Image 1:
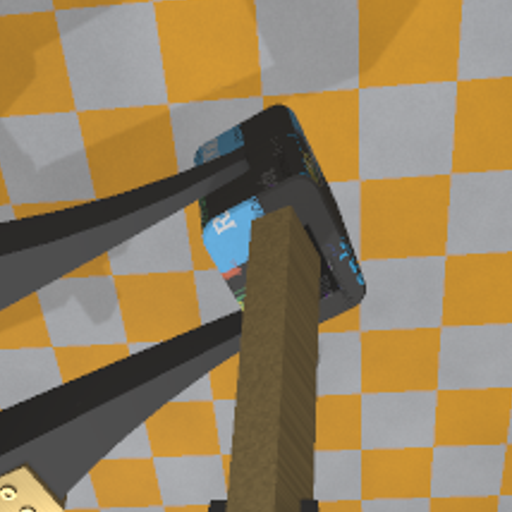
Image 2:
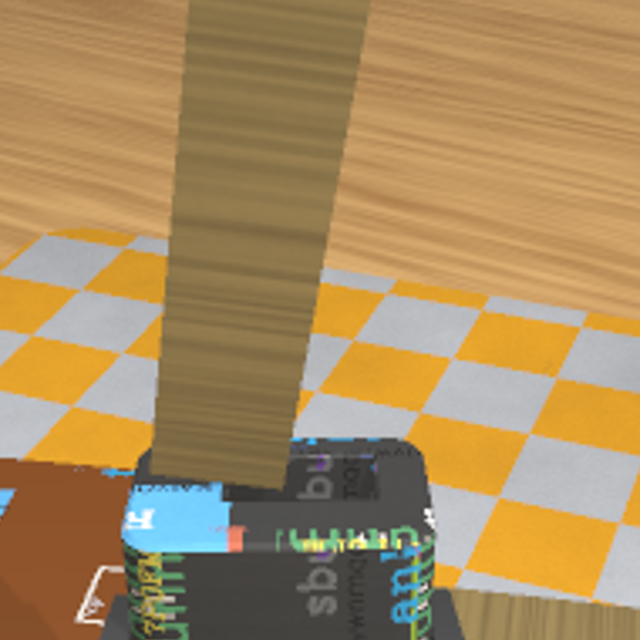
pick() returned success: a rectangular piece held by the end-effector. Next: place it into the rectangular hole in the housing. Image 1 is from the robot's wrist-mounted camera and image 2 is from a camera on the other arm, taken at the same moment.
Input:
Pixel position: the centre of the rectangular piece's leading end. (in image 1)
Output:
(286, 238)

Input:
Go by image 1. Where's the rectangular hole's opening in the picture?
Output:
(301, 269)

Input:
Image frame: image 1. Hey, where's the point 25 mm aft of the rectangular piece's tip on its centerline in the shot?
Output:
(281, 332)

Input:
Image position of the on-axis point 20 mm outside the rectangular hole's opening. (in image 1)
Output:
(315, 321)

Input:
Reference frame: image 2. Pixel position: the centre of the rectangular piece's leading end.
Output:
(218, 458)

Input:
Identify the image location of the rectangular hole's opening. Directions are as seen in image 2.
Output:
(300, 476)

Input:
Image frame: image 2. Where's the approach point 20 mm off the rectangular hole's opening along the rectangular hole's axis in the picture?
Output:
(297, 293)

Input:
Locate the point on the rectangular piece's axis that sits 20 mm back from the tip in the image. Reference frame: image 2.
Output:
(239, 296)

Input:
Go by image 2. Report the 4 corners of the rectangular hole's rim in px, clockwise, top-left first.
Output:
(228, 457), (372, 454), (377, 498), (223, 500)

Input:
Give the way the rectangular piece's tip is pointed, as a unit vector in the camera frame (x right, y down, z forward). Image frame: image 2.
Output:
[-0.13, 0.67, 0.73]

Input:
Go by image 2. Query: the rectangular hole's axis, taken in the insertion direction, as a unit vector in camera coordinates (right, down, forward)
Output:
[0.02, 0.83, 0.55]

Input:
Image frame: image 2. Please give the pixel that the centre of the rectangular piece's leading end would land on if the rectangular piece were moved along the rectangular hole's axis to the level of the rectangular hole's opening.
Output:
(219, 476)

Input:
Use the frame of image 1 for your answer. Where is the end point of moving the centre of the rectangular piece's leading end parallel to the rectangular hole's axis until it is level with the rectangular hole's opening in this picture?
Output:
(285, 233)

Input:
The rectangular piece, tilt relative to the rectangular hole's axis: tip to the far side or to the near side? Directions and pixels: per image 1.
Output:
Near side

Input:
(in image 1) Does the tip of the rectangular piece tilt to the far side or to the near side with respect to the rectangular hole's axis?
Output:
Near side

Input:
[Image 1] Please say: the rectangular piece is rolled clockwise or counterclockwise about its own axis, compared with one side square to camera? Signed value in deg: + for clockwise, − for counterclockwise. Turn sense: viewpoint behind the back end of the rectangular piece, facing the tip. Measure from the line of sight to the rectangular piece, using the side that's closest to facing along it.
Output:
-28

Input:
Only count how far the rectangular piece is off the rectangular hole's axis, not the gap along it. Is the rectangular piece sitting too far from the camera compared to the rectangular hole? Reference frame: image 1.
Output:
No

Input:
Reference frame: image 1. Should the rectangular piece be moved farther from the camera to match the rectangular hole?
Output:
Yes

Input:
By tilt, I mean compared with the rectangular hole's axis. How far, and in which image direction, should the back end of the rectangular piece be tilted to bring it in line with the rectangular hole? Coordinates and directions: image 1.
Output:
12° to the right

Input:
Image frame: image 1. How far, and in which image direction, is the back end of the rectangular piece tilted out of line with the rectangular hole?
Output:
12° to the left

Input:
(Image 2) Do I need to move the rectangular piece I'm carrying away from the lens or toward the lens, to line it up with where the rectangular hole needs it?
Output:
I need to move it toward the lens.

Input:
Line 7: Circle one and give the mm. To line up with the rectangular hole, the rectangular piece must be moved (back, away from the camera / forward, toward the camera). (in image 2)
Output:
Forward, toward the camera, 1 mm

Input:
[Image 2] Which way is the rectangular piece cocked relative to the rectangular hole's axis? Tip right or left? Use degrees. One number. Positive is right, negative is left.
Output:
-9
